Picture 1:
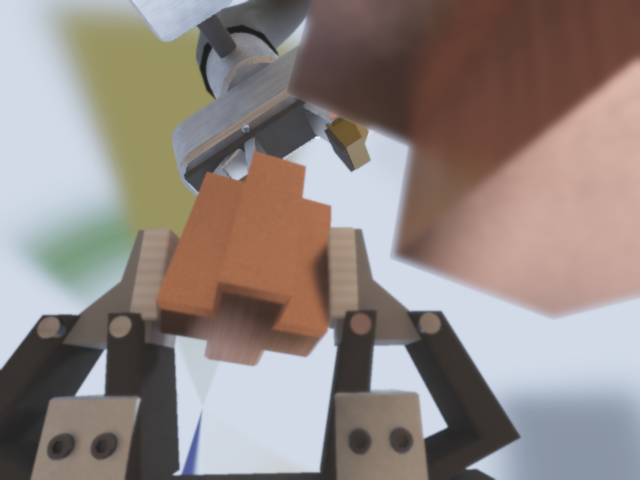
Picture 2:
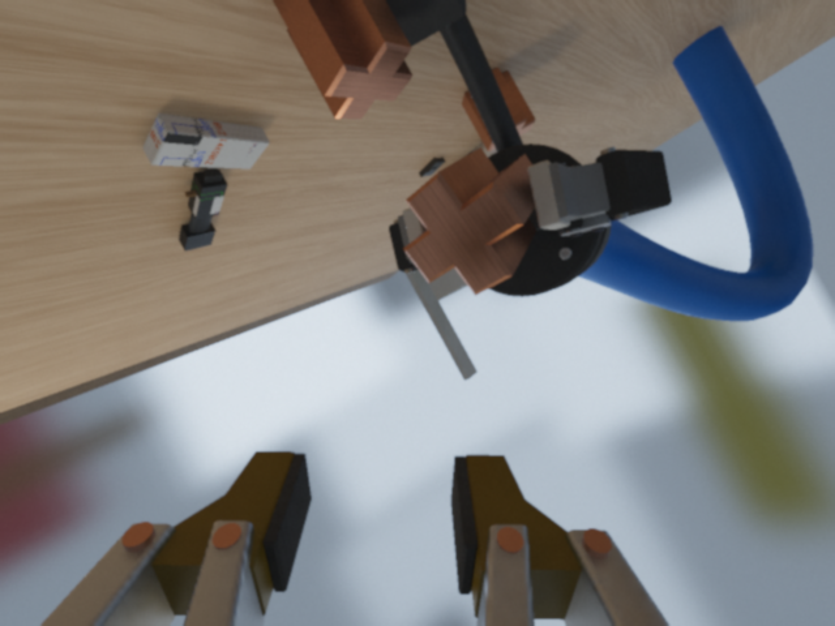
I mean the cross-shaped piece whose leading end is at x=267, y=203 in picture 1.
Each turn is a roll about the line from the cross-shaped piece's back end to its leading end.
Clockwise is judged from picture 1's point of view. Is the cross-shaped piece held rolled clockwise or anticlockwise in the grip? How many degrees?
18° clockwise
